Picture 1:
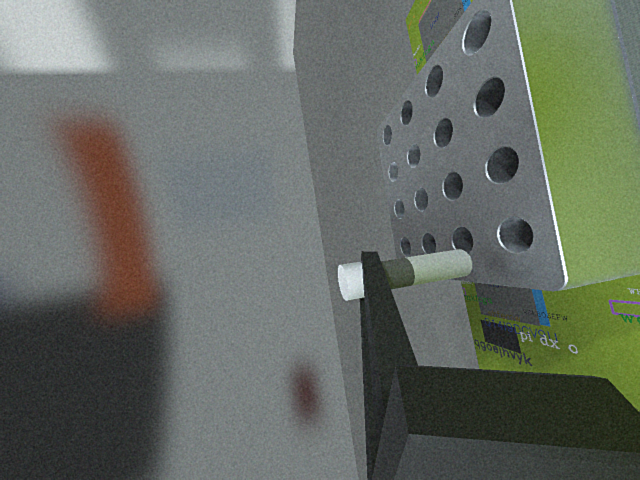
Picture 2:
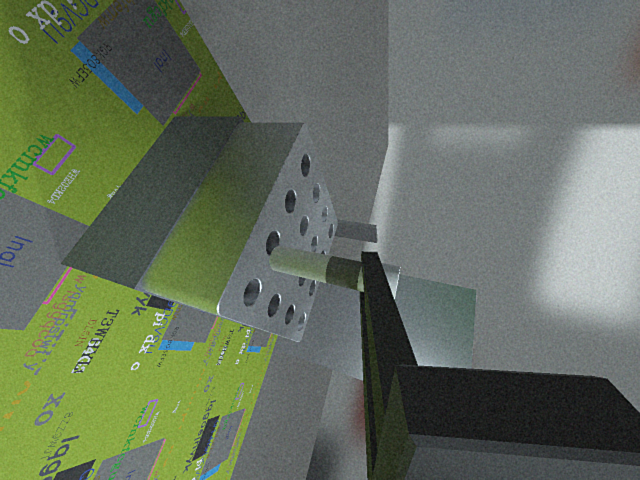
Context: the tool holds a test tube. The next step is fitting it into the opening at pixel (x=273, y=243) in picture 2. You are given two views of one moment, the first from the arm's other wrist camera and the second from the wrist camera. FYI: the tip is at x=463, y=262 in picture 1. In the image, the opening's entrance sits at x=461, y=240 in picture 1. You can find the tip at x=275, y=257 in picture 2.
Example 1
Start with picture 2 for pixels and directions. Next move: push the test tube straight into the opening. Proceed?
No. Move the test tube 0.0077 m toward the top of the picture and 0.0137 m away from the viewer. Then slide it straight in.
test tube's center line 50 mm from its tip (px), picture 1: x=368, y=278
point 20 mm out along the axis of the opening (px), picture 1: x=429, y=245
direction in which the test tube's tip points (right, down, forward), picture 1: [0.98, -0.13, 0.17]
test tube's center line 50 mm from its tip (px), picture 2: x=370, y=278
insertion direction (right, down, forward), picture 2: [-0.93, -0.17, 0.34]
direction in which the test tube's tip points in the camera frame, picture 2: [-0.93, -0.17, 0.34]
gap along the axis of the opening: 0.0112 m
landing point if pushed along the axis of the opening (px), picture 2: x=258, y=253
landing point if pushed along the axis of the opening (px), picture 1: x=482, y=259
